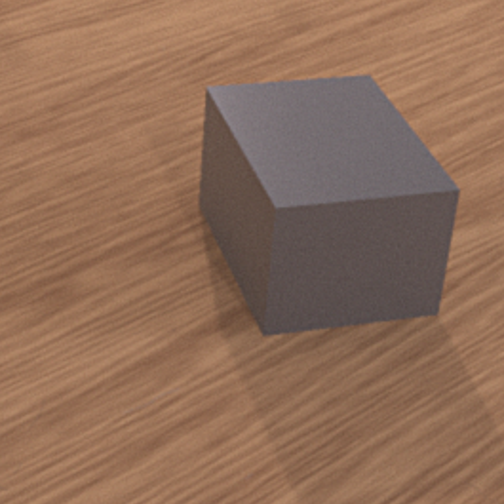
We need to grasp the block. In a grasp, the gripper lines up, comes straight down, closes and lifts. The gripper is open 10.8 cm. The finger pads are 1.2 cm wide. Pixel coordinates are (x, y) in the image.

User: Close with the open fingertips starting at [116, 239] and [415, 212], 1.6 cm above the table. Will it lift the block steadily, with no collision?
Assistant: Yes.
